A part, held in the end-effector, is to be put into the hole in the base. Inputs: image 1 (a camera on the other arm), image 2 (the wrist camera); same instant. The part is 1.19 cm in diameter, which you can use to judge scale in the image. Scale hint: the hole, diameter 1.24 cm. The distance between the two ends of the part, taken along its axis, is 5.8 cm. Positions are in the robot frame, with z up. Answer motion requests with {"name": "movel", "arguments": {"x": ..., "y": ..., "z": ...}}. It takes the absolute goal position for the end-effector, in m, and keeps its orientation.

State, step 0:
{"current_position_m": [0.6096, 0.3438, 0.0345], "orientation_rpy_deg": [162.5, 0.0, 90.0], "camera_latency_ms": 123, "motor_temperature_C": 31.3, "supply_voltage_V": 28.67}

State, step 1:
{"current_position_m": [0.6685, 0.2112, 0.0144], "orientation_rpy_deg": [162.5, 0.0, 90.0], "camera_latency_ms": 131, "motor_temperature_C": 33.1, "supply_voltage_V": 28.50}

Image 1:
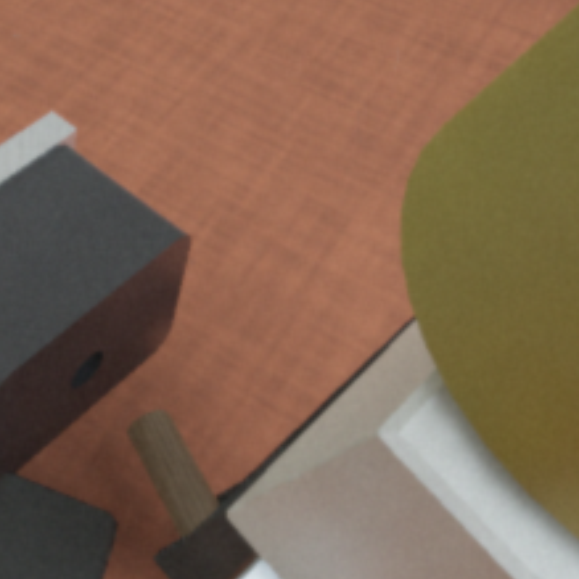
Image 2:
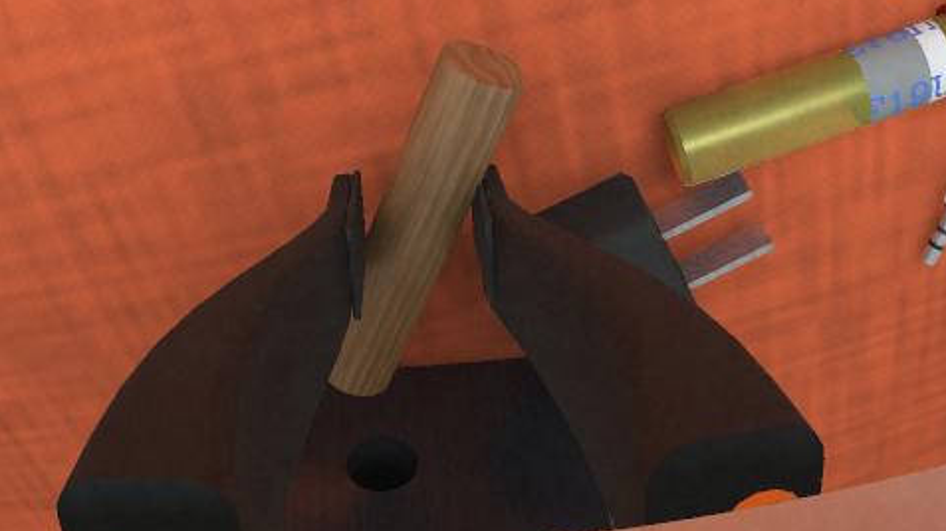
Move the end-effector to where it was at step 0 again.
{"name": "movel", "arguments": {"x": 0.6096, "y": 0.3438, "z": 0.0345}}
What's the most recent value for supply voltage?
28.50 V
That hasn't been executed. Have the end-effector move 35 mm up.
{"name": "movel", "arguments": {"x": 0.6685, "y": 0.2112, "z": 0.0494}}
